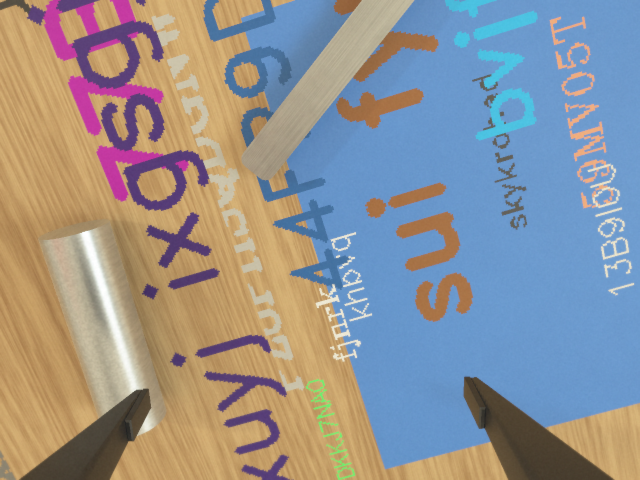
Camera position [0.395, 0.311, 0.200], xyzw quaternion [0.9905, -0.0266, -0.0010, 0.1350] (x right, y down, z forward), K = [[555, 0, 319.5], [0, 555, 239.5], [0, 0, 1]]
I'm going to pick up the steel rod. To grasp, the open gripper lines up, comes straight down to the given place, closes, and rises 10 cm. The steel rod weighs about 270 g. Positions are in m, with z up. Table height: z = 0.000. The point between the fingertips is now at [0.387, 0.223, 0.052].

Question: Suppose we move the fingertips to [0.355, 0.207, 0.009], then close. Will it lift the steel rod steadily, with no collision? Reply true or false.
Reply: false

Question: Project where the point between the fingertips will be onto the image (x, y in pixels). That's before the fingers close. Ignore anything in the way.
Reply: [227, 372]

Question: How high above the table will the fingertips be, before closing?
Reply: 0.009 m
